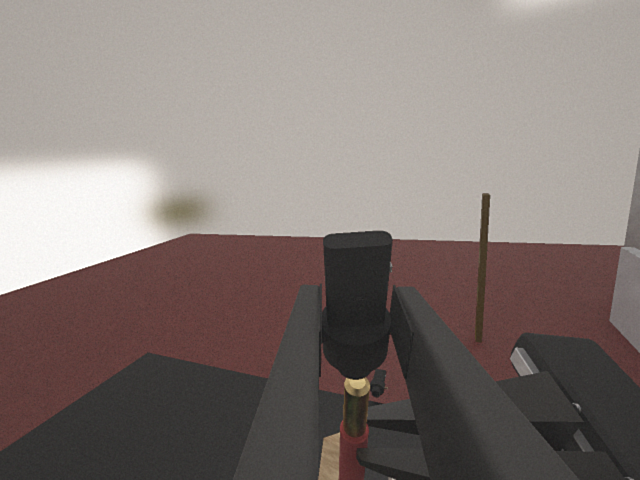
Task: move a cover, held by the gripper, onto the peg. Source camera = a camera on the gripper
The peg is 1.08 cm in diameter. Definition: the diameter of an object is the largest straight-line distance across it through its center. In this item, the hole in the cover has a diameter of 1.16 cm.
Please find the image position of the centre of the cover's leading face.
(354, 363)

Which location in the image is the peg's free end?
(357, 381)

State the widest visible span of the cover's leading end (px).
37 px

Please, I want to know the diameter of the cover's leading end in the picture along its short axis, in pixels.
32 px

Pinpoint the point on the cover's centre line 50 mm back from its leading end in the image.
(356, 269)

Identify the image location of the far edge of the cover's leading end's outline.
(355, 347)

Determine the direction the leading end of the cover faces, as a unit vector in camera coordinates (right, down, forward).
[0.05, 0.83, 0.56]

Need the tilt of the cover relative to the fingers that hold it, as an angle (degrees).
79 deg

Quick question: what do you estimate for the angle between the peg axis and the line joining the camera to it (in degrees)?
37 deg

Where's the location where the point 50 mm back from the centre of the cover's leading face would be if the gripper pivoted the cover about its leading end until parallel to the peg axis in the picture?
(360, 260)

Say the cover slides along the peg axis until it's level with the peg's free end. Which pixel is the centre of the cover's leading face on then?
(353, 379)

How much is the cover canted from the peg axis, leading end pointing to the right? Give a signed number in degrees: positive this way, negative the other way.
1

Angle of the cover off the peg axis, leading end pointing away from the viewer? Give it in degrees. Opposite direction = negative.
6

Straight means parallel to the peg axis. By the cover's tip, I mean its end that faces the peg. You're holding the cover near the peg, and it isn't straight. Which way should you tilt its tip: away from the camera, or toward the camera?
toward

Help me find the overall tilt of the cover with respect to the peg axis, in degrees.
6 deg
